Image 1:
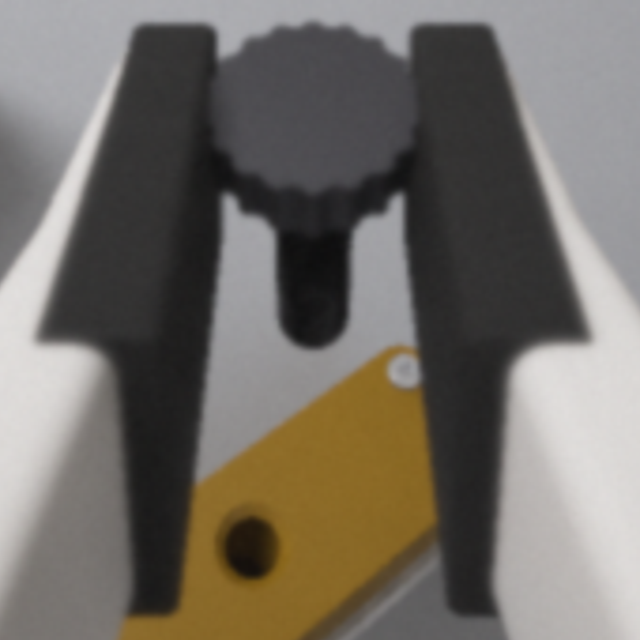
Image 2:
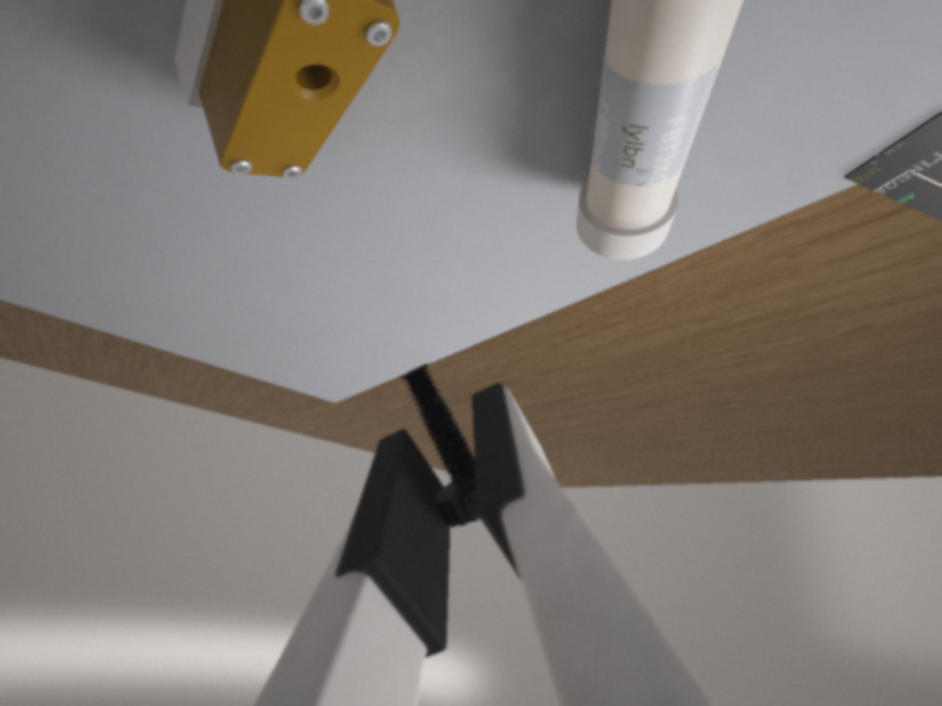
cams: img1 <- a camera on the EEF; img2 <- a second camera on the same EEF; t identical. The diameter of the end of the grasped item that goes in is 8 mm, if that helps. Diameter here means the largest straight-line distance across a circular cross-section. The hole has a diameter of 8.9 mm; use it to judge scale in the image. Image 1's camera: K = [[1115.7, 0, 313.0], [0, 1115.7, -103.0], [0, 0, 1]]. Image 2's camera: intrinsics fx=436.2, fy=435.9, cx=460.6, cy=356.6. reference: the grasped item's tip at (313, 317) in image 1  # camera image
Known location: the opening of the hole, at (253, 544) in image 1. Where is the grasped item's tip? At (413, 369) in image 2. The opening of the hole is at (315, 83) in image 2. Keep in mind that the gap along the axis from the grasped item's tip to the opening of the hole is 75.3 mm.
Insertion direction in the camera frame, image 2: [-0.30, -0.95, 0.05]
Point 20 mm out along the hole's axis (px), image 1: (269, 498)
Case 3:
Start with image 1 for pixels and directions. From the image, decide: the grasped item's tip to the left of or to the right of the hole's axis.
Left
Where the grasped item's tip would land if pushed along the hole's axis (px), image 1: (241, 544)
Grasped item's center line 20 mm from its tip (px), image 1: (313, 207)
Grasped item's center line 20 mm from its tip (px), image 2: (450, 444)
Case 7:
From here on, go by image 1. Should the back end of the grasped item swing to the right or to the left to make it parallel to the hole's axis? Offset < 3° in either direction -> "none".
Right
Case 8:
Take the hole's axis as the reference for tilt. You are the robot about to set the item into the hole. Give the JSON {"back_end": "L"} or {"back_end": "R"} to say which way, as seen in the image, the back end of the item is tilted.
{"back_end": "L"}
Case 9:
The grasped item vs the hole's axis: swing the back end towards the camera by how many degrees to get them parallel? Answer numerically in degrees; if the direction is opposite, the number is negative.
1
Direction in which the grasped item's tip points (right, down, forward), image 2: [-0.45, -0.89, 0.01]
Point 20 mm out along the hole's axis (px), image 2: (339, 157)
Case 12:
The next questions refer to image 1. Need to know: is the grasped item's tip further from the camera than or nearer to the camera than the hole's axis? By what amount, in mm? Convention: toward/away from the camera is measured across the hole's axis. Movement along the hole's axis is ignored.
0.6 mm nearer
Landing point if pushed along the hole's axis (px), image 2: (322, 79)
